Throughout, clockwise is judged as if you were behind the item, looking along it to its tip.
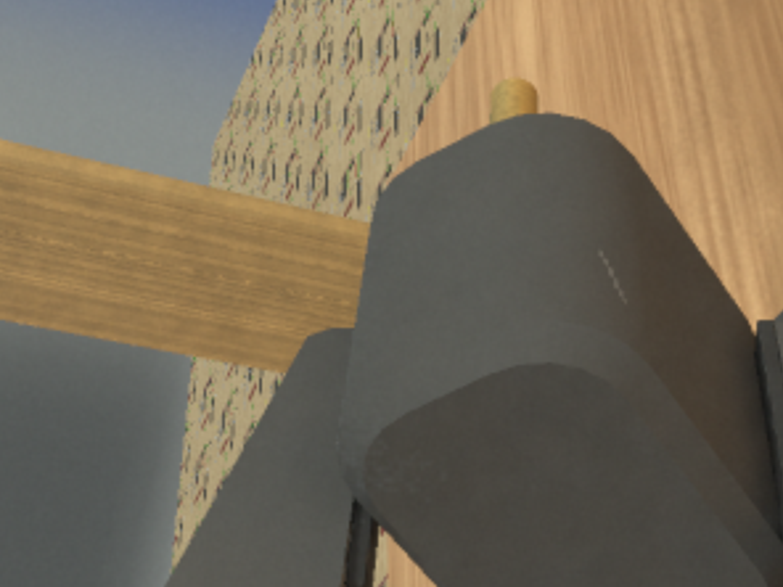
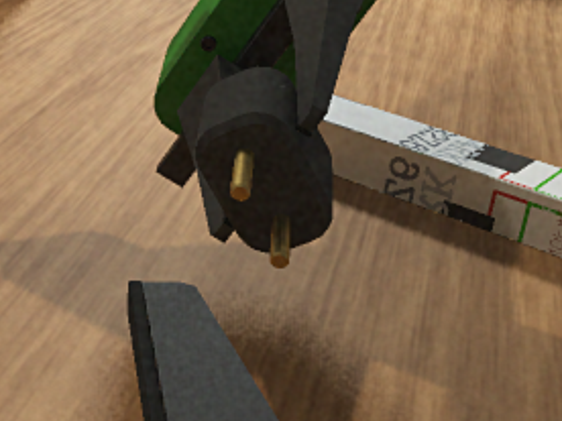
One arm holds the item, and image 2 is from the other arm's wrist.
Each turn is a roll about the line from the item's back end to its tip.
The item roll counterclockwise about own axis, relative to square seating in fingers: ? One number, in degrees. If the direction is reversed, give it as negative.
+30.3
